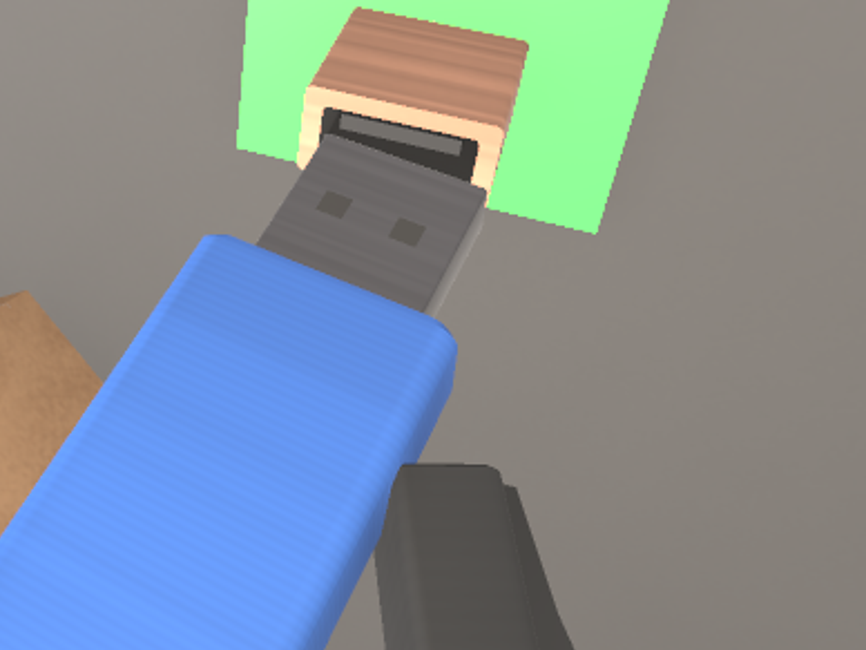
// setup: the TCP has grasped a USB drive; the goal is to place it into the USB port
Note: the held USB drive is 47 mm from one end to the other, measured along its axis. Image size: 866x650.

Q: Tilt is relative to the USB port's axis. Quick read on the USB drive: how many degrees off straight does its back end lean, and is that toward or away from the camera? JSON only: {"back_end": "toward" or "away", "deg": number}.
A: {"back_end": "away", "deg": 20}

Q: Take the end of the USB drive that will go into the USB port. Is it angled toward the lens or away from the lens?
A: Toward the lens

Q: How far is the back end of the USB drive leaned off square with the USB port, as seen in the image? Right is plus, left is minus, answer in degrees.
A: -6°

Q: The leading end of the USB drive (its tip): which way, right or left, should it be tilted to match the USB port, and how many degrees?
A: Left, 6°

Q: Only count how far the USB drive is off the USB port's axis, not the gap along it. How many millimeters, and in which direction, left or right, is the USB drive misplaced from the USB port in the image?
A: 1 mm, right

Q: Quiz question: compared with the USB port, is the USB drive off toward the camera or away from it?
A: Toward it

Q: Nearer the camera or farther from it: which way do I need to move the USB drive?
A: Farther from it.
